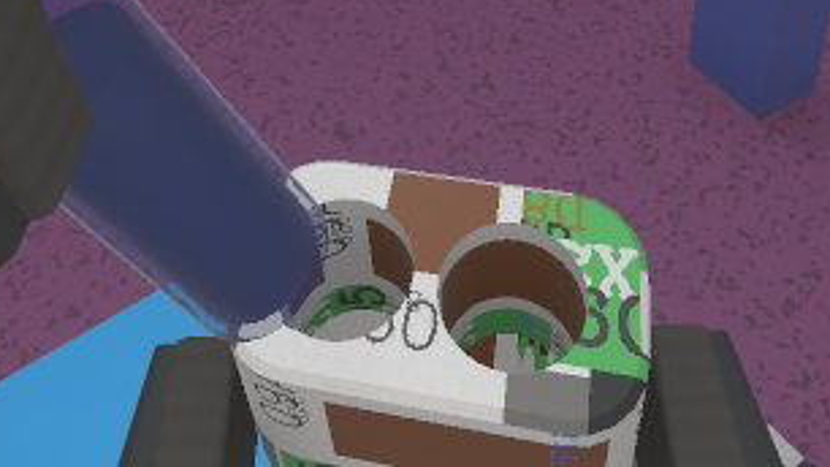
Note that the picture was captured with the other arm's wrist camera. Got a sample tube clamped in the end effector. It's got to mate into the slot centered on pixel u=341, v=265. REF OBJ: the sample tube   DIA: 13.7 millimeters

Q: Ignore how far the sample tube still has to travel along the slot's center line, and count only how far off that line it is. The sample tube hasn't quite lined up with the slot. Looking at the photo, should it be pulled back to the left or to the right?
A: It should be pulled back to the right.

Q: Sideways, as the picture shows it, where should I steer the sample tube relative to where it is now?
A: Further right

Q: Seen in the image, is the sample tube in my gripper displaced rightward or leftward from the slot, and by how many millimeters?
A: Leftward, 7.2 mm

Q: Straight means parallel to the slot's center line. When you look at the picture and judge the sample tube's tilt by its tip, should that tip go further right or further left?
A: The tip should go further left.

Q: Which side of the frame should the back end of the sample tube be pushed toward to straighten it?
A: Right

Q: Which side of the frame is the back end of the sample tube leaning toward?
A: Left

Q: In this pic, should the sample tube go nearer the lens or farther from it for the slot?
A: Farther

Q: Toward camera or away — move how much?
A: 7.4 mm away from the camera.
